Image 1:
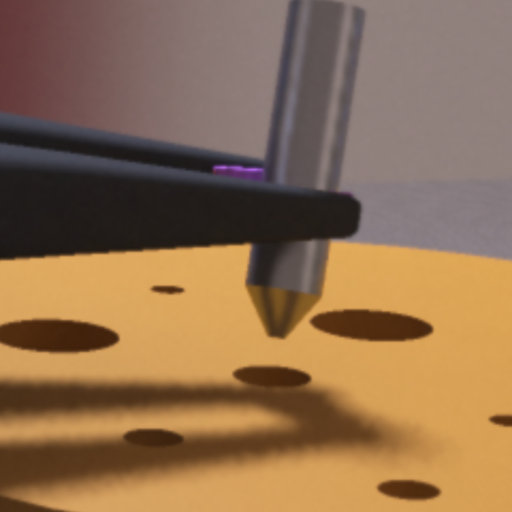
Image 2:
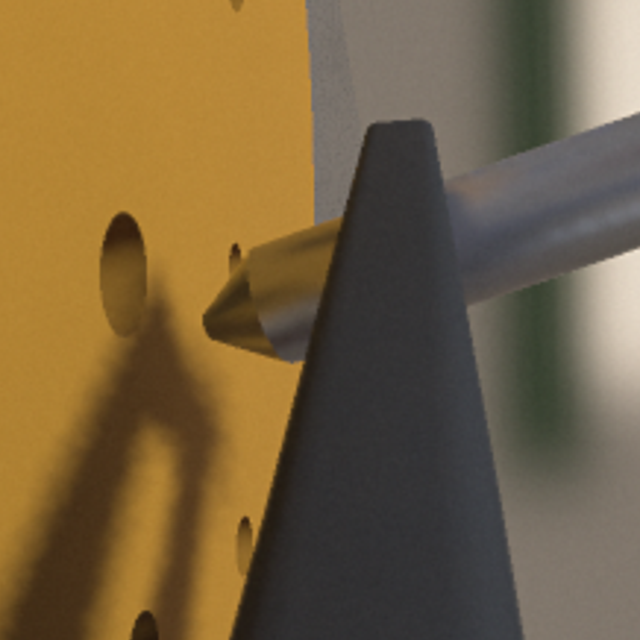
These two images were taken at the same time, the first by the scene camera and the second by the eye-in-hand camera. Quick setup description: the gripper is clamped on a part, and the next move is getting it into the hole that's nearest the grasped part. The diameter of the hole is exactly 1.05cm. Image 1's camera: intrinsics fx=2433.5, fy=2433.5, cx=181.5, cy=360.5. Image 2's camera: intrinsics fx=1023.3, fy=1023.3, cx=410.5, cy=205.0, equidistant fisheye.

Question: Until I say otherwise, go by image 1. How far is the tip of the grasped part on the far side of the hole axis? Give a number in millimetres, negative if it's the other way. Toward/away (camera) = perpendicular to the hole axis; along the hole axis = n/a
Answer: -5.0
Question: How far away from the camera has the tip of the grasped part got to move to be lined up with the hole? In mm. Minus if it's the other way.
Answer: 5.0
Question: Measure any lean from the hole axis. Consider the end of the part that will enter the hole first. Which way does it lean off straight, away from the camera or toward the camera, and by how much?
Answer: Toward the camera, 17°
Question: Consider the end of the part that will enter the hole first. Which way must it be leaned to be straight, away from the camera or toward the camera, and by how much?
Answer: Away from the camera, 17°
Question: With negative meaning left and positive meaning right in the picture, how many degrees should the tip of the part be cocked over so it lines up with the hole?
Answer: 5°
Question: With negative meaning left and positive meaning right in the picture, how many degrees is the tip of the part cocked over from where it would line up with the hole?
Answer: -5°
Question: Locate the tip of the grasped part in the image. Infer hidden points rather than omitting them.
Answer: [276, 338]
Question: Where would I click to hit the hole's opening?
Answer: [272, 376]
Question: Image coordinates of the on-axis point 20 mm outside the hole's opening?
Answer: [281, 228]
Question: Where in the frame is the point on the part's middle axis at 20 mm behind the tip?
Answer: [299, 185]
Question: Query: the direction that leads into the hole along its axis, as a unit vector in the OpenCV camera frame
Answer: [-0.05, 0.96, 0.27]
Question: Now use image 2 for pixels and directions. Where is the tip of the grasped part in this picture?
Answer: [208, 326]
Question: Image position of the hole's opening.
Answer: [124, 274]
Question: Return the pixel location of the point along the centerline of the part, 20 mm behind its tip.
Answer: [431, 251]
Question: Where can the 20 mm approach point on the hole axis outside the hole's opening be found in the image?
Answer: [359, 273]
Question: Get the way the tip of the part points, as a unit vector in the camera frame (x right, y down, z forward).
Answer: [-0.94, 0.33, 0.14]
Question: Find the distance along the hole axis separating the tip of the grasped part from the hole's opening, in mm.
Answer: 6.6
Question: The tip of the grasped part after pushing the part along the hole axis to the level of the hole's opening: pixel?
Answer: [136, 325]
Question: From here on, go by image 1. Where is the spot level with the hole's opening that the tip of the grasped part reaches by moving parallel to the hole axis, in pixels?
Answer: [273, 386]
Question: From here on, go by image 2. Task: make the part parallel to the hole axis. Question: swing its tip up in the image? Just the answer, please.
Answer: yes
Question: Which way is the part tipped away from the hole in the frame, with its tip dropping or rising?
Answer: dropping
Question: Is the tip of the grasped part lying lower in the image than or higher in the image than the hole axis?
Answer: lower
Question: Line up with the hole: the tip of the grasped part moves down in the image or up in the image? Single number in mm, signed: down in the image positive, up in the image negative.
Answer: -4.3
